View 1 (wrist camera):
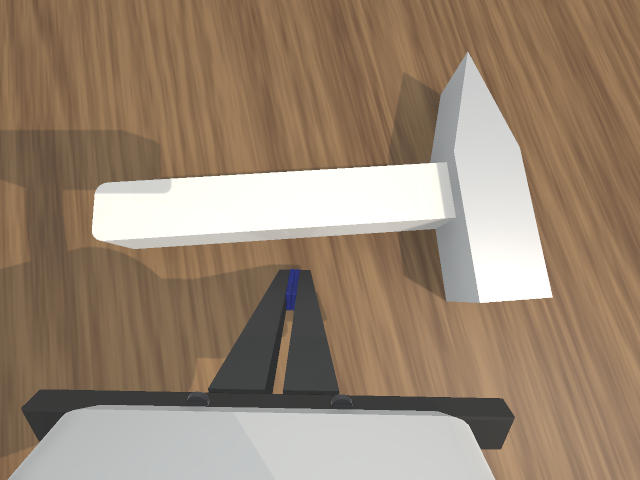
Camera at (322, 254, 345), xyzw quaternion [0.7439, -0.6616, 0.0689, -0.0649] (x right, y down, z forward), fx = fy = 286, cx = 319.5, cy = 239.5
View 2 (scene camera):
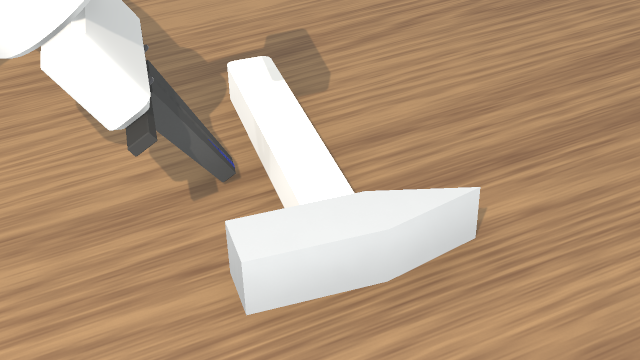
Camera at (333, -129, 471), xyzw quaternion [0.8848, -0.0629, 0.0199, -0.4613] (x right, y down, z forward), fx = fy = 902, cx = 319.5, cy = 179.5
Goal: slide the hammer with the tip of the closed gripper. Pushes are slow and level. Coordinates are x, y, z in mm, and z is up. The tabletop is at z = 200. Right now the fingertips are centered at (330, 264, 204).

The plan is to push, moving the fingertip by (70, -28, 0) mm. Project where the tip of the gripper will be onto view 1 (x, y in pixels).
(363, 152)

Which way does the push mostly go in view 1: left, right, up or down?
up

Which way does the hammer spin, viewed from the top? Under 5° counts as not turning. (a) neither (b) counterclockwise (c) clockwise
c

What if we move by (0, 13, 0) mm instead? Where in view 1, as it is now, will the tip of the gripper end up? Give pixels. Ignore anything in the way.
(269, 272)

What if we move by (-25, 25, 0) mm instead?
(236, 323)

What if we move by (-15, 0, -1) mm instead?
(291, 308)
